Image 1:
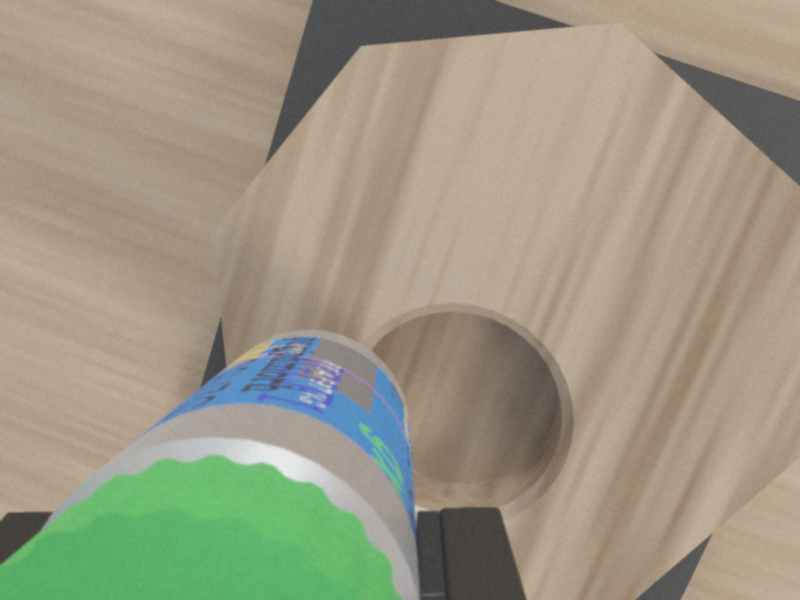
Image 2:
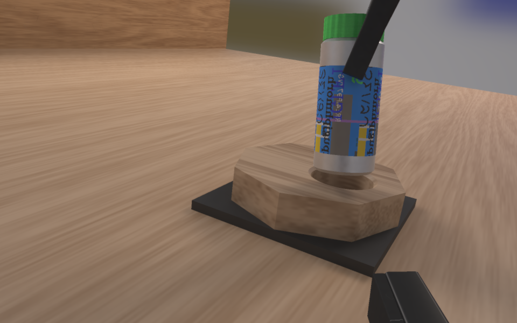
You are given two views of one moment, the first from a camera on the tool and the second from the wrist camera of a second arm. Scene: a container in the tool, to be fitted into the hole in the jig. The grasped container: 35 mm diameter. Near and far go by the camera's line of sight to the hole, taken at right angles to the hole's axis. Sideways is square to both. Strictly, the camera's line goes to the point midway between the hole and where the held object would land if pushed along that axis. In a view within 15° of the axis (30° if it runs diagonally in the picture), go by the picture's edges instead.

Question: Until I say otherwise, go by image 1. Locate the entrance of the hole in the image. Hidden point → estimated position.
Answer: (453, 419)

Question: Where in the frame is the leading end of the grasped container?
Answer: (311, 425)

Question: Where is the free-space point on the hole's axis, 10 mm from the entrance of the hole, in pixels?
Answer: (448, 438)

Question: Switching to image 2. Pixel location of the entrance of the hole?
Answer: (342, 176)

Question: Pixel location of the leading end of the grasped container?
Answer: (343, 170)

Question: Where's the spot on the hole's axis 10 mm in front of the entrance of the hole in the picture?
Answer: (345, 161)

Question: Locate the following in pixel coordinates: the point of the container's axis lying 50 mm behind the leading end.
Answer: (349, 84)

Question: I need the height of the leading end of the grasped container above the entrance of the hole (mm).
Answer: 11.7 mm

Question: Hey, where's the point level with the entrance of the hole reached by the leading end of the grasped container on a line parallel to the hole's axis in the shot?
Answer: (339, 189)

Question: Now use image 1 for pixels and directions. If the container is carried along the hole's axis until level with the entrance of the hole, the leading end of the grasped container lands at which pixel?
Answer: (327, 404)

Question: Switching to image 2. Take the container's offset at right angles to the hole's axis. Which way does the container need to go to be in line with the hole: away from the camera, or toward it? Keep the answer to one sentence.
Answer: It needs to go away from the camera.

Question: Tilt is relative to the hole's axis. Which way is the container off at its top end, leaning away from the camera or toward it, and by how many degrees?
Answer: Away from the camera, 8.7°

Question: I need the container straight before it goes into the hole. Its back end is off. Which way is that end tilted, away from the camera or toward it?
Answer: Away from the camera.

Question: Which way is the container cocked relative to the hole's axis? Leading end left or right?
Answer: Right

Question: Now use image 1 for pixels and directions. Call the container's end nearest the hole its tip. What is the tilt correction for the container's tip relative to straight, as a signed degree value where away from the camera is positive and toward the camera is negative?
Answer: -8.9°

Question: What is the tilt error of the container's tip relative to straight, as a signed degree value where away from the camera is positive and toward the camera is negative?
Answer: +8.9°
